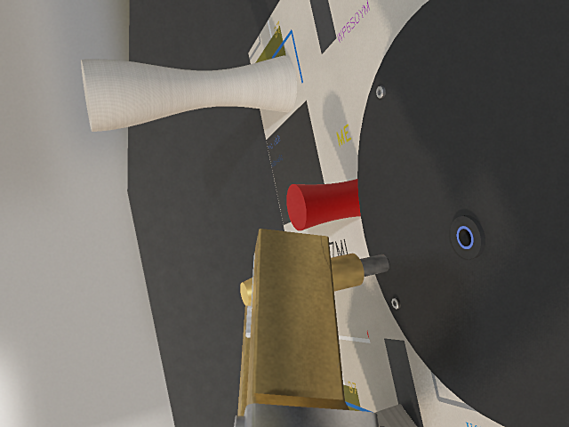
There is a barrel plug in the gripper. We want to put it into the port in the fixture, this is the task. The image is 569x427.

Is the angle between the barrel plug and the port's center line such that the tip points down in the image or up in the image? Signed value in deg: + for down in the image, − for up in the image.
0
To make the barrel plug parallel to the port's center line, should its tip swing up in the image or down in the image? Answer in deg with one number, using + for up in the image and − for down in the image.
0
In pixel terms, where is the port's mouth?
(464, 237)
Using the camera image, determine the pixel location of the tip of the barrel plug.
(385, 262)
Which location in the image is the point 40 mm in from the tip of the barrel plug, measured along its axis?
(265, 289)
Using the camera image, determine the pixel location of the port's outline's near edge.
(471, 236)
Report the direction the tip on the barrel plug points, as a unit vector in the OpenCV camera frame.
[0.91, -0.15, 0.39]
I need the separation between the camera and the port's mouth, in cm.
17.7 cm
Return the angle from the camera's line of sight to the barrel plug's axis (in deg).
57°
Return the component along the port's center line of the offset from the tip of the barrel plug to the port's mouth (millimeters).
31.1 mm
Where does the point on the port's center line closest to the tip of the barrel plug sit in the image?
(384, 254)
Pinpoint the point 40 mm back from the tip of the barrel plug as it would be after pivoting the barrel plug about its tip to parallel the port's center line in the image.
(264, 288)
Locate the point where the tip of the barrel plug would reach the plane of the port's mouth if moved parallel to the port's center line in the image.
(466, 245)
